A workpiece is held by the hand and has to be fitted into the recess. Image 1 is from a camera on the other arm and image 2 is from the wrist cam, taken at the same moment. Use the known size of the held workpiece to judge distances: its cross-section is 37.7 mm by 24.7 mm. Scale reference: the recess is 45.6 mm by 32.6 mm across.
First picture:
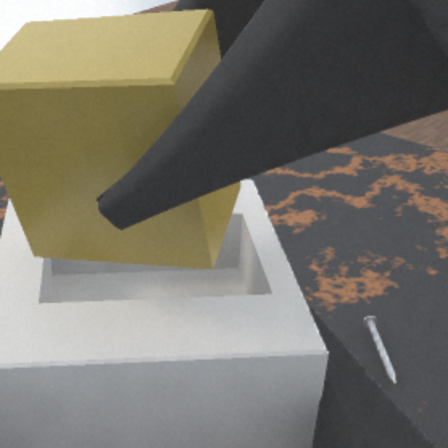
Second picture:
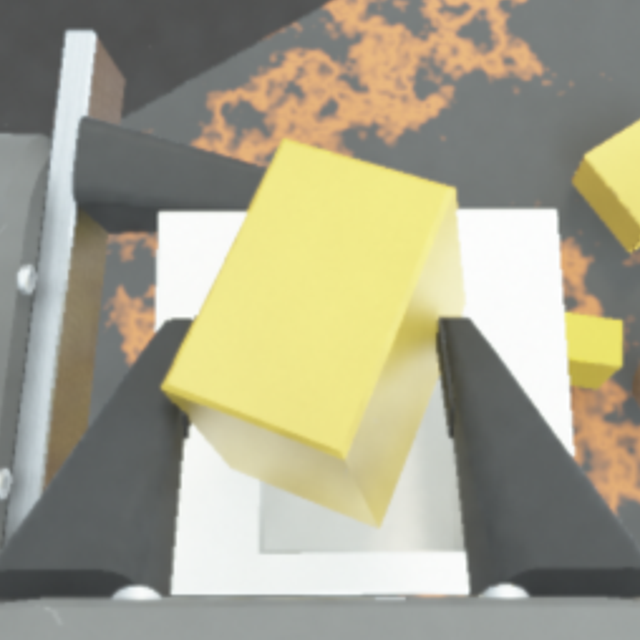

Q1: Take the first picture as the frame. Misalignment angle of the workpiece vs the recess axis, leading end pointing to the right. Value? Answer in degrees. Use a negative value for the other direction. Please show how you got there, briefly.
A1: Leading end at [139, 223]
30 mm back along its center line: [104, 98]
If it were straight, that would be at [138, 83]
The difference has a component of 33.6 px to the left
At about 5.46 px/mm, that's 33.6 / 5.46 = 6.2 mm
Its tail end leans asin(6.2 / 30) = 12° that way, so its leading end points to the right
=> 12
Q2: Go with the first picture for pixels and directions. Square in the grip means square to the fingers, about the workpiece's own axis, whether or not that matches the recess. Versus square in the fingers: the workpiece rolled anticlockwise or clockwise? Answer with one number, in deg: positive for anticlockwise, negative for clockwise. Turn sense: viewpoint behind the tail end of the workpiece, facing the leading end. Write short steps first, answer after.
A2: Across its leading end, its midline runs from [61, 220] to [224, 228]
Square in the fingers, that would run from [54, 243] to [225, 204]
So it's rolled about 24° clockwise
=> -24
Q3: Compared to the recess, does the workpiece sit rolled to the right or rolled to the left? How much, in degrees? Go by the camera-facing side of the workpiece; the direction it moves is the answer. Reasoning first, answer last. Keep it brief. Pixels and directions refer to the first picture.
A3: Across its leading end, its midline runs from [61, 220] to [224, 228]
Matched to the recess, that would run from [54, 242] to [225, 205]
So it's rolled about 23° to the left
=> 23 degrees left
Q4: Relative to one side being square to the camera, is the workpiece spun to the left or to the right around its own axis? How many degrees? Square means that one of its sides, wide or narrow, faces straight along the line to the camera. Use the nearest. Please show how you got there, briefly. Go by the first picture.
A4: Across its leading end, its midline runs from [61, 220] to [224, 228]
Square to the camera, that would run from [54, 247] to [224, 200]
So it's rolled about 28° to the left
=> 28 degrees left
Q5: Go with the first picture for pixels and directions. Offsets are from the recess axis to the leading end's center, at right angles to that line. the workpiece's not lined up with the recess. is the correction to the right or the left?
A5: to the right
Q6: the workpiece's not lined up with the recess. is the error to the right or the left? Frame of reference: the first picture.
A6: to the left
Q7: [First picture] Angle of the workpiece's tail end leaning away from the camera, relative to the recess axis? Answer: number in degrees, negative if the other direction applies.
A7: -10
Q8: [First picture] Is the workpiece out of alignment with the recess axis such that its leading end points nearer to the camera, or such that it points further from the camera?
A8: Further
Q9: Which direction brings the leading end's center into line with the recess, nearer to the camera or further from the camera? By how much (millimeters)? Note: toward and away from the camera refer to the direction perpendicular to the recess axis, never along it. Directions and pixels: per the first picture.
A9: 1.6 mm further
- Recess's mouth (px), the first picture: [150, 253]
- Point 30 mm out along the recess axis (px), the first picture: [150, 122]
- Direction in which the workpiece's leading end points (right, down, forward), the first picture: [0.21, 0.76, 0.62]
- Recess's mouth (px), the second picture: [359, 406]
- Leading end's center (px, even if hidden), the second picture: [351, 385]
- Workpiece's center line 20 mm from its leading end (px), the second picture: [333, 341]
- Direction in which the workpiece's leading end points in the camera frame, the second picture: [0.17, 0.48, 0.86]
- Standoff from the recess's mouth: 8.3 mm
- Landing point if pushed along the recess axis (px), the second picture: [350, 391]
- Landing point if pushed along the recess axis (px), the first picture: [139, 258]
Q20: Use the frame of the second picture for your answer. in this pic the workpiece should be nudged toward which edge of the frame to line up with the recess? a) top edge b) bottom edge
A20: b
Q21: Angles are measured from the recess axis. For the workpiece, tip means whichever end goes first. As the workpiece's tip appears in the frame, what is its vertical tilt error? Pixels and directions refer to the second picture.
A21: Tip tilted down
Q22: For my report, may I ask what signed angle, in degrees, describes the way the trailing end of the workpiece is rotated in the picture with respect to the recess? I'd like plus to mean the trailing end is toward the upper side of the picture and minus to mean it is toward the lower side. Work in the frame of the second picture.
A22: +12°
